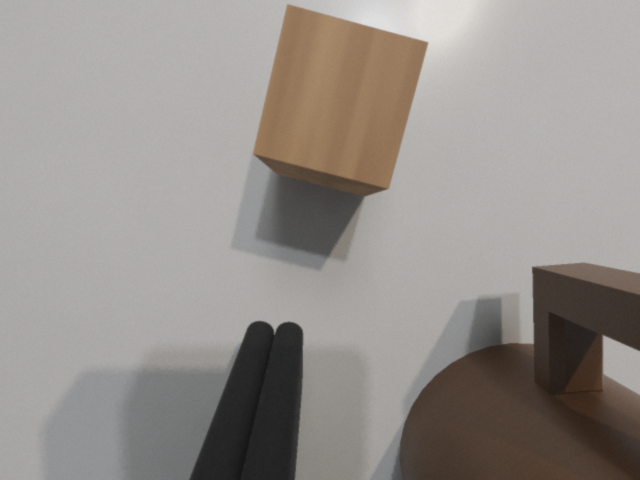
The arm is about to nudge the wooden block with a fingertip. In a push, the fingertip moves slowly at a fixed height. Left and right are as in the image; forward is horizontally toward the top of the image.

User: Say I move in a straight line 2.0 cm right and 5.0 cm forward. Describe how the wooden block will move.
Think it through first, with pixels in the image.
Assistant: The push goes from (276, 354) to (358, 153).
In the image, it goes mostly up.
The center of mass is at (335, 123).
The push's line passes right of the center of mass.
Pushing up, right of the center of mass, turns it counterclockwise.
Answer: It slides, and turns counterclockwise by about 25° (seen from above).
